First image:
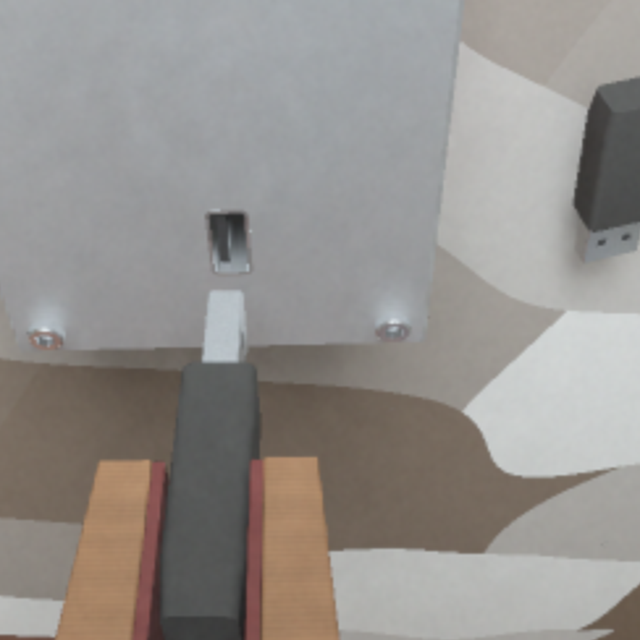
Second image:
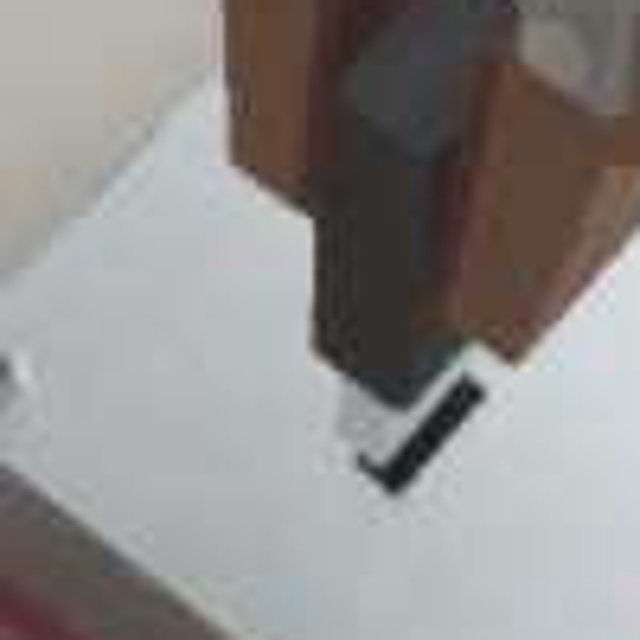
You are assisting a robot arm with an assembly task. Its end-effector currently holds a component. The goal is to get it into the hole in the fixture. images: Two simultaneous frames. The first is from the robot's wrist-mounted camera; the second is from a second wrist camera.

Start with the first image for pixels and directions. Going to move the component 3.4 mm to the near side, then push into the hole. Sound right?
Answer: Yes. It's already straight, so go ahead.

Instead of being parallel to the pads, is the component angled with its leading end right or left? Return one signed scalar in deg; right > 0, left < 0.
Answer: 1
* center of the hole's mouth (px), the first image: (229, 243)
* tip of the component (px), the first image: (228, 318)
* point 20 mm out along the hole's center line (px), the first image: (223, 360)
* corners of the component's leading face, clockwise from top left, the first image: (208, 290), (242, 290), (247, 345), (215, 345)
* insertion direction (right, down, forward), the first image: [-0.02, -0.70, 0.71]
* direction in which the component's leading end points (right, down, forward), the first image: [0.01, -0.70, 0.72]
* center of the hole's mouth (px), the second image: (420, 427)
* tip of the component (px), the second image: (405, 396)
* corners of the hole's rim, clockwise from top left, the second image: (443, 358), (490, 392), (397, 498), (350, 463)
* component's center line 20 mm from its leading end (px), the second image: (421, 258)
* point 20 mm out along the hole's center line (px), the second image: (442, 305)
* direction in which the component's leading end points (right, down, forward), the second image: [0.00, 0.31, 0.95]
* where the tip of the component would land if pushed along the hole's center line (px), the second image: (395, 457)
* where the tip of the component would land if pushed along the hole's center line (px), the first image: (231, 259)

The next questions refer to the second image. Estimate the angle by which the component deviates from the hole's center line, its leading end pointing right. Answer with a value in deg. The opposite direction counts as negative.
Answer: 1

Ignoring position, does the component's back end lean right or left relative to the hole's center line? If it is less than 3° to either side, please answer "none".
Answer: none

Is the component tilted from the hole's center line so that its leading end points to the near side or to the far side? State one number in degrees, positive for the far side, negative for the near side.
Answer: -1
